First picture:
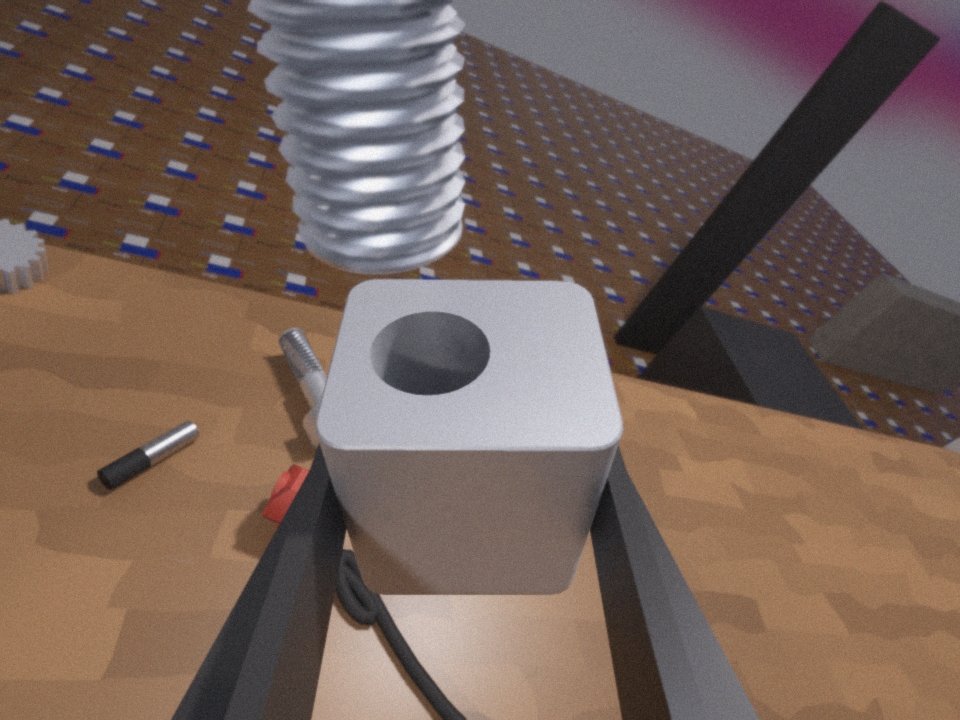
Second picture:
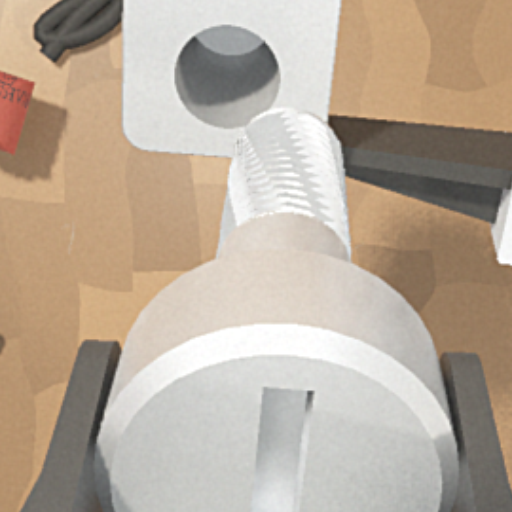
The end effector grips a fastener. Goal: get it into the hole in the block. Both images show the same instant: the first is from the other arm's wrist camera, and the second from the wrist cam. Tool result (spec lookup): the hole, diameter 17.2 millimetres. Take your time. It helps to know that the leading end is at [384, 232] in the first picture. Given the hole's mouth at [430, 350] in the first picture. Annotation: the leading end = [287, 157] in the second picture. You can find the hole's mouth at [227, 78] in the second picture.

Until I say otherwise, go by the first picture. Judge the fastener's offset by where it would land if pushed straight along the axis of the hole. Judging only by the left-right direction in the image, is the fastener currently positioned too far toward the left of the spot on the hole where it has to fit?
Yes
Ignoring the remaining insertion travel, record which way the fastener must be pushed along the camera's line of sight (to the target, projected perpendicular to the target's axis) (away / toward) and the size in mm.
Away, 8.7 mm
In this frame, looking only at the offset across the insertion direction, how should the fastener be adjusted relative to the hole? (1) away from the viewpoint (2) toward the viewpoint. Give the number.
1
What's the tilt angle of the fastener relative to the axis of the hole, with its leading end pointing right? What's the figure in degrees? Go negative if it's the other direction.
0
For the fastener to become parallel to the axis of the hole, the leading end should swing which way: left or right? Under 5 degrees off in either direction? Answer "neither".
neither
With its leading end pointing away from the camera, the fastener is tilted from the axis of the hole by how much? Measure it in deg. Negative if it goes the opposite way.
-3
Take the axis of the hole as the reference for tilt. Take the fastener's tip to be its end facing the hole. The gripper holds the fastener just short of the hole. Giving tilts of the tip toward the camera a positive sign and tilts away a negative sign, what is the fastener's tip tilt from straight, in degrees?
+3°
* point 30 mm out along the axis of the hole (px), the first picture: [417, 143]
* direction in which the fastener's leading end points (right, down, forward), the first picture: [-0.02, 0.74, 0.68]
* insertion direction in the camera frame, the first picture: [-0.02, 0.70, 0.71]
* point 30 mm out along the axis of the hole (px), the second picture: [223, 145]
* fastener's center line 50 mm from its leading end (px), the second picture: [281, 339]
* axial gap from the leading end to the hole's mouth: 25.1 mm
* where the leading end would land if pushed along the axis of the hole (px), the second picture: [282, 100]
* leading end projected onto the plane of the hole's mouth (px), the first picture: [404, 399]
